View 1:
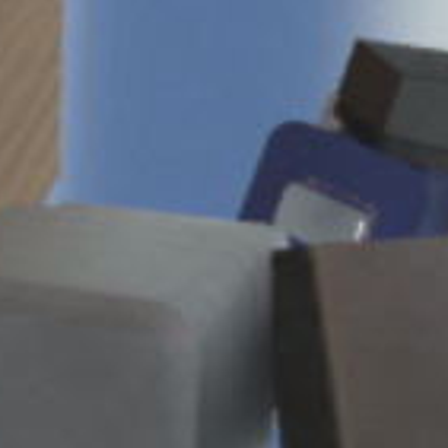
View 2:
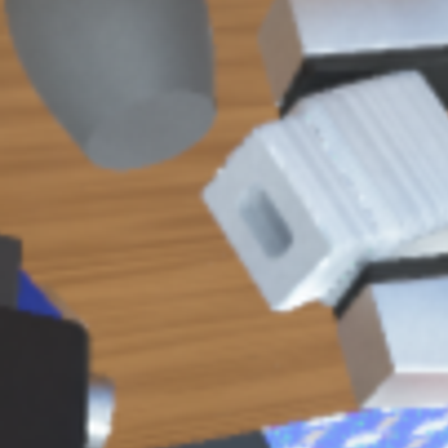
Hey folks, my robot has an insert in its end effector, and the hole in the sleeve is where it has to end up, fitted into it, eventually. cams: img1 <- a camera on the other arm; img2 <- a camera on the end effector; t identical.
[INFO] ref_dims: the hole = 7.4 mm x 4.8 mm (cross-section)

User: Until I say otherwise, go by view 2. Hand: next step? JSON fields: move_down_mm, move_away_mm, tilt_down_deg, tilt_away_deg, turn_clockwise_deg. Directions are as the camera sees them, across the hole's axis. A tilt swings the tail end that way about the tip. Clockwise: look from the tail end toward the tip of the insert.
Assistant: {"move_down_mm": -2.7, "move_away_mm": 1.0, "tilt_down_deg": 4, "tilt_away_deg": 5, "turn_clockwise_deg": 17}
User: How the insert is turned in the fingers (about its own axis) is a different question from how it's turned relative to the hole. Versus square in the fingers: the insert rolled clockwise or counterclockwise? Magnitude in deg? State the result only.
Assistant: 0.0°
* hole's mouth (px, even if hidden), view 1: (167, 311)
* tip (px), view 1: (317, 220)
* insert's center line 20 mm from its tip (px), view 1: (362, 193)
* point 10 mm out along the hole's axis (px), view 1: (215, 271)
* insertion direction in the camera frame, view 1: [-0.32, 0.03, -0.95]
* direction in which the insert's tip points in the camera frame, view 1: [-0.28, -0.08, -0.96]
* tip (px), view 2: (61, 322)
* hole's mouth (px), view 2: (264, 221)
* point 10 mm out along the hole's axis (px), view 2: (188, 246)
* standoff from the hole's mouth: 26.8 mm
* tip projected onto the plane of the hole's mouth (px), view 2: (280, 245)
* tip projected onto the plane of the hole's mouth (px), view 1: (212, 318)
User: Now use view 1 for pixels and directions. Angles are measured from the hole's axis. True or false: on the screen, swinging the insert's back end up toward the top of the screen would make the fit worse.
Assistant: False
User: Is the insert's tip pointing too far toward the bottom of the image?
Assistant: No
